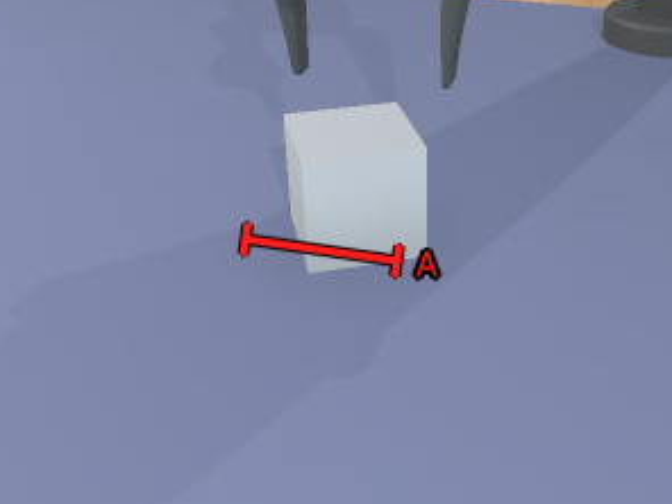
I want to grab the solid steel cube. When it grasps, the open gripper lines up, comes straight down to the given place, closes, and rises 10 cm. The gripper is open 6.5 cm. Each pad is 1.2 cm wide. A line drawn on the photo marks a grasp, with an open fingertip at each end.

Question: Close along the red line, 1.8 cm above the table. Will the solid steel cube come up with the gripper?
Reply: No.
